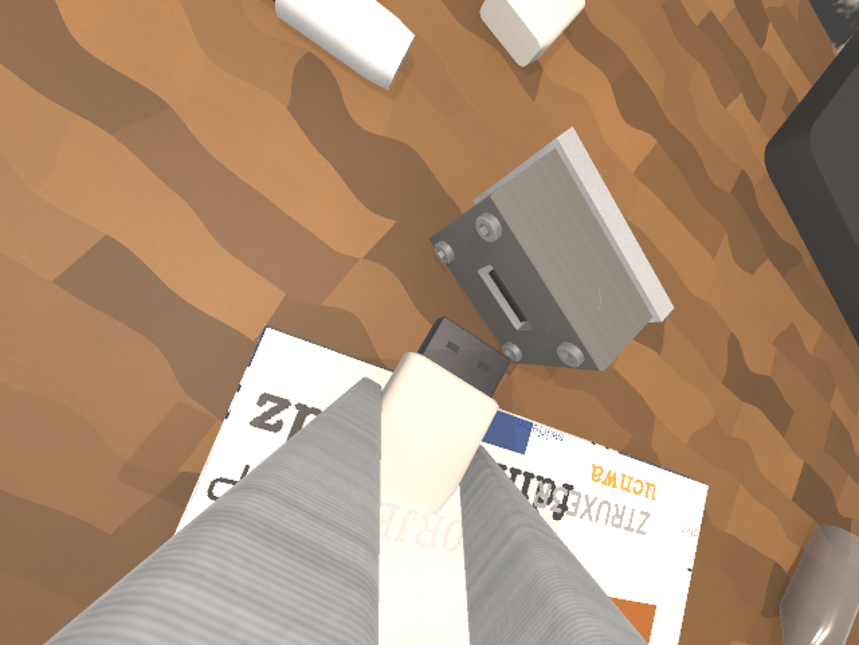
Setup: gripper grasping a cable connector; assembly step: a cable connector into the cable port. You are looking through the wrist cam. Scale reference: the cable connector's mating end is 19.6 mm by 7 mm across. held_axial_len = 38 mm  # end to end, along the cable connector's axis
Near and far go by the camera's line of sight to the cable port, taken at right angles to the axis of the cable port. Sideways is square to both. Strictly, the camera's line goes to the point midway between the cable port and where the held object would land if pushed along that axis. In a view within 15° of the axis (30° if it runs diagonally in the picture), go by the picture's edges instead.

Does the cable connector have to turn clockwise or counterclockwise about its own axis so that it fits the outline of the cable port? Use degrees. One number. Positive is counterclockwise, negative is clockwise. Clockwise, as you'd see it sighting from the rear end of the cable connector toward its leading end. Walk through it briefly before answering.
Across its leading end, its midline runs from (439, 317) to (505, 360)
Matched to the cable port, that would run from (441, 316) to (503, 359)
So it's rolled about 8° counterclockwise
Answer: -8

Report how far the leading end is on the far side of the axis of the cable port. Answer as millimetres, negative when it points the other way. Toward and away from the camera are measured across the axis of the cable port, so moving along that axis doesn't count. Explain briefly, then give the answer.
Leading end at (473, 339), cable port at (504, 299)
Gap along the axis ≈ 13.8 mm
Pushed straight in, it lands at (511, 305)
Its miss has a component of 0.7 px to the near side
Scale that way ≈ 1.97 px/mm
Offset = 0.7 / 1.97 = 0.4 mm
Answer: -0.4

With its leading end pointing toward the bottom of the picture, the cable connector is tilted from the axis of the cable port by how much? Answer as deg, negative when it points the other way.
-19

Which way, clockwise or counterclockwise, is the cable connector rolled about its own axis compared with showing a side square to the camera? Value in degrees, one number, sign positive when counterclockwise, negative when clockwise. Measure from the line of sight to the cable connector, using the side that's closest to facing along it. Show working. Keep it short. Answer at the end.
Across its leading end, its midline runs from (439, 317) to (505, 360)
Square to the camera, that would run from (438, 319) to (509, 359)
So it's rolled about 16° clockwise
Answer: -16
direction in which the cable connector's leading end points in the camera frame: [0.50, -0.84, 0.22]
